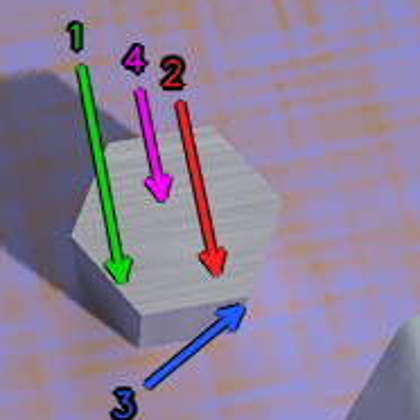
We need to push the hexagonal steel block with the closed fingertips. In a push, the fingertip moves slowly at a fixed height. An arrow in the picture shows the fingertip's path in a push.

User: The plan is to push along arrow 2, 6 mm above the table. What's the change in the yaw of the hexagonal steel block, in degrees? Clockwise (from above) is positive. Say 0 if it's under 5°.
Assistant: 42
